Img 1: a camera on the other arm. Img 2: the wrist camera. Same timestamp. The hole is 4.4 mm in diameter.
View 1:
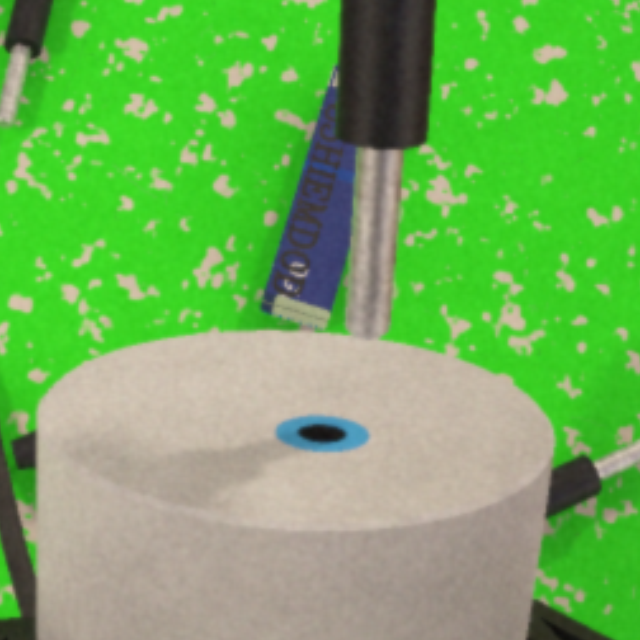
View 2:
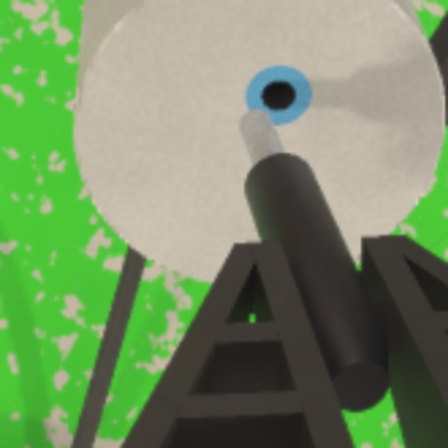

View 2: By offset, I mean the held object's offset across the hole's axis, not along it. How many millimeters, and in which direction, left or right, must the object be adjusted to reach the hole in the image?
3.5 mm, right
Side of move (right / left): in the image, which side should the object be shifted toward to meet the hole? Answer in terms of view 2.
Right
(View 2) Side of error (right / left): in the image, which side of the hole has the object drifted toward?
Left
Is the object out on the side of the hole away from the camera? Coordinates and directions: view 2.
No
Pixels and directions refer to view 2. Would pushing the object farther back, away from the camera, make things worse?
No
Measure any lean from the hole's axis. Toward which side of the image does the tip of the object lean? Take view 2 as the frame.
Left
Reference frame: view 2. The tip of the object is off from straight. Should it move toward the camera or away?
toward
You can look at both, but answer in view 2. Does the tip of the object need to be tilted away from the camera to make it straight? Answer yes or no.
no
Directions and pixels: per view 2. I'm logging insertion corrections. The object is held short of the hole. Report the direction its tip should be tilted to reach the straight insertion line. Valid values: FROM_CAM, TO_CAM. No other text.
TO_CAM
